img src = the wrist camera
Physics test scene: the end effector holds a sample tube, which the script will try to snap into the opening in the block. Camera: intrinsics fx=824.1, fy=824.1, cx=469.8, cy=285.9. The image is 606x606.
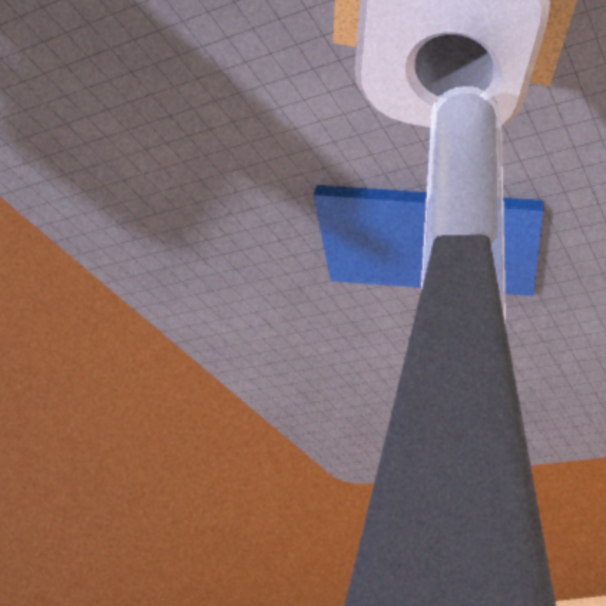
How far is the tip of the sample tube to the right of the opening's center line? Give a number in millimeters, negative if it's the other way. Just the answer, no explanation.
3.5
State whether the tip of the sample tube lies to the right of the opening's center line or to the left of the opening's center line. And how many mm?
Right, 3.5 mm
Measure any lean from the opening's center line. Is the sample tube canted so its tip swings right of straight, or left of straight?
Left
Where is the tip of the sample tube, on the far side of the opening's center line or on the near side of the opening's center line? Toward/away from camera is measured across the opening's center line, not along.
Far side
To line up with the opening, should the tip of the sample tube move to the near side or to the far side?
Near side
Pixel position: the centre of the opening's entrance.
[453, 73]
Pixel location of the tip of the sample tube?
[466, 111]
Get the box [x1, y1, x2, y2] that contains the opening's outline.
[413, 39, 493, 105]
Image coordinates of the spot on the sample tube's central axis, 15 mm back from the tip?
[465, 167]
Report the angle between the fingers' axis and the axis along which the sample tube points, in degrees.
0 deg
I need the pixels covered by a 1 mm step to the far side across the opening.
4.2
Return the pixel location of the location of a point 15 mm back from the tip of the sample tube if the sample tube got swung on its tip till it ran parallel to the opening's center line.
[458, 167]
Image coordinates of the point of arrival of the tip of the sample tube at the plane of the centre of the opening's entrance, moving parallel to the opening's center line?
[470, 81]
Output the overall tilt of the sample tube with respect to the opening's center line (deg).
4 deg
